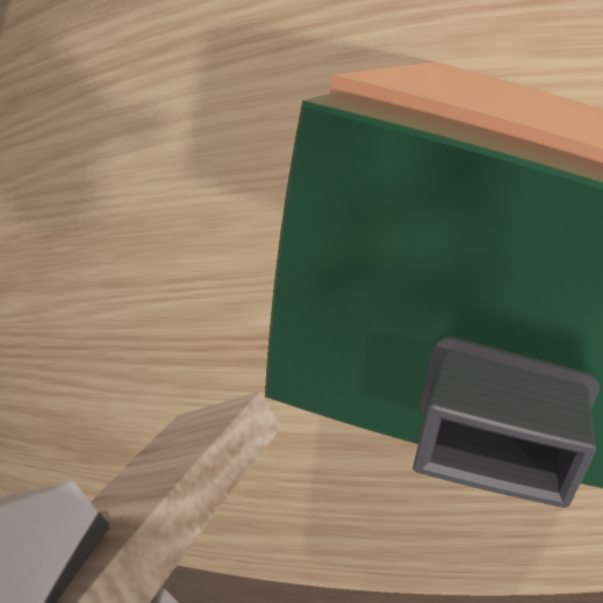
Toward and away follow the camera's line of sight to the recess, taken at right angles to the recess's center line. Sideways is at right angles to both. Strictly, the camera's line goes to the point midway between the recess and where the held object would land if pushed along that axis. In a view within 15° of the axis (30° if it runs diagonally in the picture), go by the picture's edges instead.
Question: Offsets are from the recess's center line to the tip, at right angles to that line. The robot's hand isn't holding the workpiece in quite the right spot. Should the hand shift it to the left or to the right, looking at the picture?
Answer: It should shift it to the right.

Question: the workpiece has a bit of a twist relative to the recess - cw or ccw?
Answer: ccw

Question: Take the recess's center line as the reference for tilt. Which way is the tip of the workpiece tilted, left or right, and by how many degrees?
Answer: Right, 5 degrees

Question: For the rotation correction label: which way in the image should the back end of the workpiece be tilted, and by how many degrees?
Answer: Right, 5°
